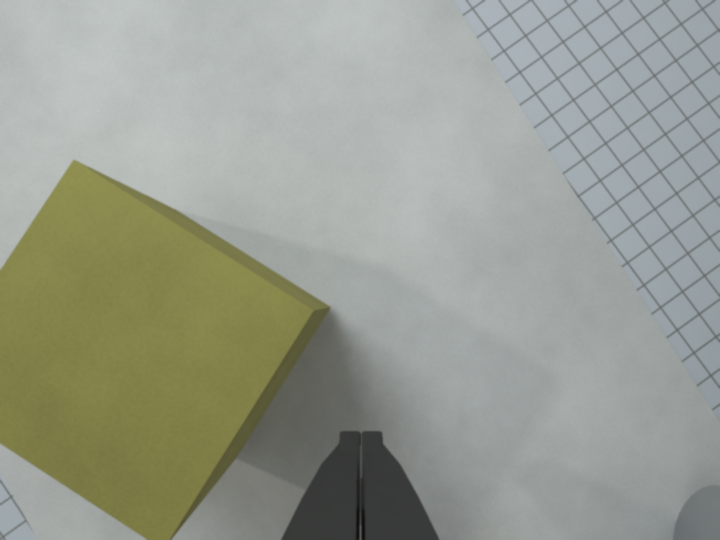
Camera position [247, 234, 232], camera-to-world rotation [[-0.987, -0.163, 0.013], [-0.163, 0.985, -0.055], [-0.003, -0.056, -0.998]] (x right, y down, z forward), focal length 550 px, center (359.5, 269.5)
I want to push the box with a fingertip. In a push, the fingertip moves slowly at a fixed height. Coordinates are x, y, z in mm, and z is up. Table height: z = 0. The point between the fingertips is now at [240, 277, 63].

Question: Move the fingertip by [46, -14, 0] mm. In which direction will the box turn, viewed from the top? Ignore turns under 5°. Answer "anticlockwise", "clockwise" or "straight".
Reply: straight

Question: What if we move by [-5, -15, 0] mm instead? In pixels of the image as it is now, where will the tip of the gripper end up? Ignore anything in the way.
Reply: [386, 398]

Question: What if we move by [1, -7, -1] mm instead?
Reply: [360, 422]

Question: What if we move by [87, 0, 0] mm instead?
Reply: [77, 397]

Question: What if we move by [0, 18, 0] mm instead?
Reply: [351, 505]

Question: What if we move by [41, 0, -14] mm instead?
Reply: [239, 414]

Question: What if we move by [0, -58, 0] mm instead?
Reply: [391, 258]

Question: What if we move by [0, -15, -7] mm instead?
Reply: [369, 393]

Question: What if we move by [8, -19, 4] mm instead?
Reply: [345, 379]
